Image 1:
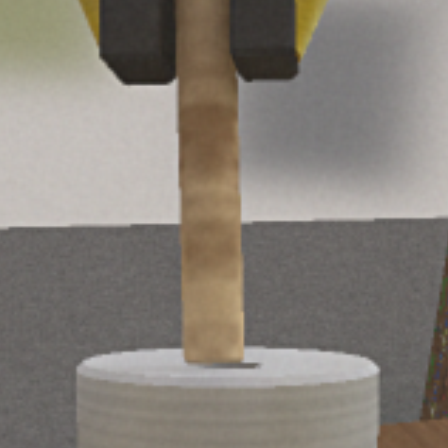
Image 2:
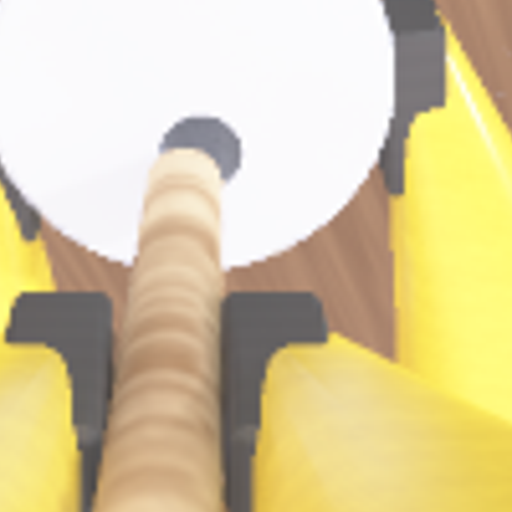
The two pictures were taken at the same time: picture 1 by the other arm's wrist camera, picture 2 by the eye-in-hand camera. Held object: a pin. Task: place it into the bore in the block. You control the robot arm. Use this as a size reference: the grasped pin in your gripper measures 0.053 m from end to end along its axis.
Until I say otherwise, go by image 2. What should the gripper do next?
Tilt the pin's rear end 5 deg away from the camera, pivoting on its tip. Shift the pin 1.2 mm right and 1.9 mm toward the camera. Then push it straight in.
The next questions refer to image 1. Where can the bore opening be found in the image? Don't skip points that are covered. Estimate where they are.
[229, 365]
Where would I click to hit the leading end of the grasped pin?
[214, 363]
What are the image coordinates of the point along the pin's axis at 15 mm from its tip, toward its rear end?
[209, 187]
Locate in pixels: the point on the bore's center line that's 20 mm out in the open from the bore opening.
[229, 131]
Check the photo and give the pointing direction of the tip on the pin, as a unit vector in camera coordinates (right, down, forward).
[0.02, 1.00, 0.02]
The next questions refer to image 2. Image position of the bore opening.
[200, 154]
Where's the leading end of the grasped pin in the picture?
[184, 182]
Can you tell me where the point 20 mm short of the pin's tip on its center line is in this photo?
[174, 298]
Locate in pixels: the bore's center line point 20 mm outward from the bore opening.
[208, 294]
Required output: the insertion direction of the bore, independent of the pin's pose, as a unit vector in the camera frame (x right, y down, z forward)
[-0.01, -0.36, 0.93]
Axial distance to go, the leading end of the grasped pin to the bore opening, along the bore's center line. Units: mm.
0.4 mm
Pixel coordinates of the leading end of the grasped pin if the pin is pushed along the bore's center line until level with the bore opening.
[184, 180]
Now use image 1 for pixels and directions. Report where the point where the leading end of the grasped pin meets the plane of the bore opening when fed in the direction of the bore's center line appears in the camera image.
[214, 367]
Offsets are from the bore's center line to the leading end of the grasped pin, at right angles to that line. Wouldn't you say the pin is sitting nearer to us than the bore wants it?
Yes
